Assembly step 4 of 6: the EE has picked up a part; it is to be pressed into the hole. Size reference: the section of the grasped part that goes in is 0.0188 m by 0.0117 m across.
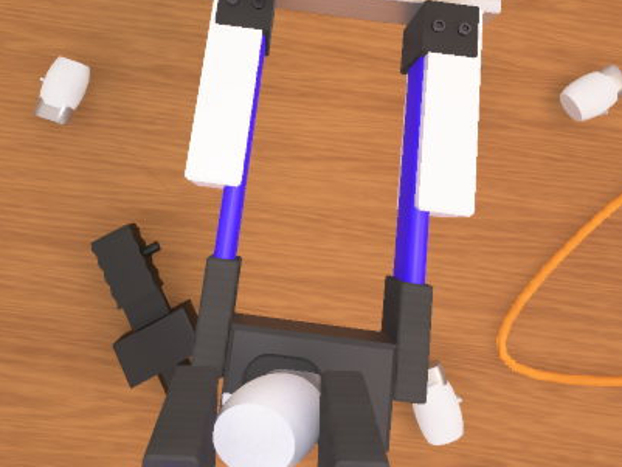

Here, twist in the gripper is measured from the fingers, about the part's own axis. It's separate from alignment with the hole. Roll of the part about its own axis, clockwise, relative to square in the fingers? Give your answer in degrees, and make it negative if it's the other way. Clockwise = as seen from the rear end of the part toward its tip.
0

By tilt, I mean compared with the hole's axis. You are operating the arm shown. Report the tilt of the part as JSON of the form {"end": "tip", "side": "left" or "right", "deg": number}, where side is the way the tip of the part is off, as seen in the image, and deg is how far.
{"end": "tip", "side": "right", "deg": 18}

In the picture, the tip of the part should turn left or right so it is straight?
left

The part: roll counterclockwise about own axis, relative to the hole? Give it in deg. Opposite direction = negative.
6

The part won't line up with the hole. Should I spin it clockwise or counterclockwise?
Spin it 6° clockwise.

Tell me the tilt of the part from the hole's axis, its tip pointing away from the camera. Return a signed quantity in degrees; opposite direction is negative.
6

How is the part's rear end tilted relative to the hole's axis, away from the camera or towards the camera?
Towards

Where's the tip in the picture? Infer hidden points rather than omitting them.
(296, 395)

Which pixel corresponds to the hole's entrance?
(282, 385)

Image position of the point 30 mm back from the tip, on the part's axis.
(257, 435)

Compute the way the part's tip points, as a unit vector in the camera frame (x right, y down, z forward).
[0.29, 0.24, 0.93]

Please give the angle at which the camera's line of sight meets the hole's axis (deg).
17°

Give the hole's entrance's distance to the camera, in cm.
16.9 cm

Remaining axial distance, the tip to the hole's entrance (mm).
7 mm

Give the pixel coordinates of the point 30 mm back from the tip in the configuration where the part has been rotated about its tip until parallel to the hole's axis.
(304, 446)

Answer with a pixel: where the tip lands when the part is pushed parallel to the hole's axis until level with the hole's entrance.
(294, 385)
